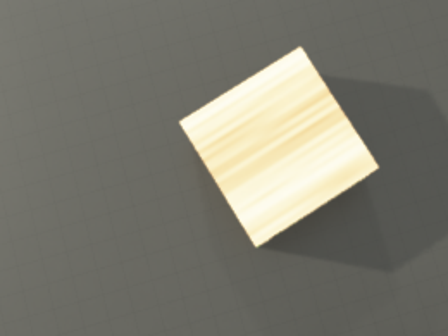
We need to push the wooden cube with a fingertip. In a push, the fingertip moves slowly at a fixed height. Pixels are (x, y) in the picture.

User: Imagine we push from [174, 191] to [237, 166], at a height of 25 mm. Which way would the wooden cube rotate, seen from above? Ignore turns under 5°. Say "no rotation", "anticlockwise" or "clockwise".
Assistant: no rotation
